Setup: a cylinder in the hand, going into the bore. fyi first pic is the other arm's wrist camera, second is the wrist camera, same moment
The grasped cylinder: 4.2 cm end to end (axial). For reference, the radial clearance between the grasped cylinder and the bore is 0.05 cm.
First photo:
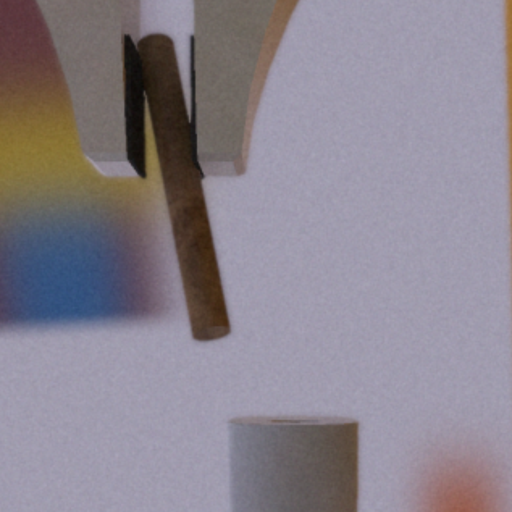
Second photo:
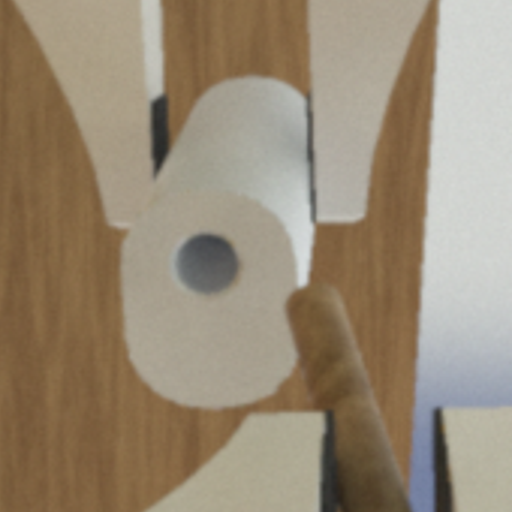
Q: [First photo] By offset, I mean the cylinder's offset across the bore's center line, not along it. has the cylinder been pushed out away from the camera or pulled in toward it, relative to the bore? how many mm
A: pushed out away from the camera, 1 mm
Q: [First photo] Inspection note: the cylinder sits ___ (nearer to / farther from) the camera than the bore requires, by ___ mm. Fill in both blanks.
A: Farther from, 1 mm
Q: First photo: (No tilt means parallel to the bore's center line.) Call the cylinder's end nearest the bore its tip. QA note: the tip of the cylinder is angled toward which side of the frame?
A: Right
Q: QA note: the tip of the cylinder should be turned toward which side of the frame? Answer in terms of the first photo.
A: Left
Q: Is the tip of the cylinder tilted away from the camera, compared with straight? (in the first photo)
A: No
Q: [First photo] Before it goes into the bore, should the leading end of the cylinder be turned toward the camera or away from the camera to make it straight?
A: away
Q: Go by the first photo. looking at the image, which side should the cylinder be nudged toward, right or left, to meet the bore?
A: right
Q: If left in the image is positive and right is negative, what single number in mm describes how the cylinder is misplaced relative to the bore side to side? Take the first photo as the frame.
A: +11 mm
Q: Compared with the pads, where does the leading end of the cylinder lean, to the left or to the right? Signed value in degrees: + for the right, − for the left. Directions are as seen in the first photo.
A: 11.5
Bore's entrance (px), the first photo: [294, 421]
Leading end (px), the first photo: [211, 334]
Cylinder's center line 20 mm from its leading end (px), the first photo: [184, 191]
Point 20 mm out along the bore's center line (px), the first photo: [294, 263]
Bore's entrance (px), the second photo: [206, 265]
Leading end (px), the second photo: [312, 306]
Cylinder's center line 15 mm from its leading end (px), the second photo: [345, 410]
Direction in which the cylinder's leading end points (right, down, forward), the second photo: [-0.21, -0.48, 0.85]
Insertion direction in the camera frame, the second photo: [0.00, -0.24, 0.97]
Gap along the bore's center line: 11 mm
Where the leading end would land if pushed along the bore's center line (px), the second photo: [316, 267]
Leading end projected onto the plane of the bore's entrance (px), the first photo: [213, 420]
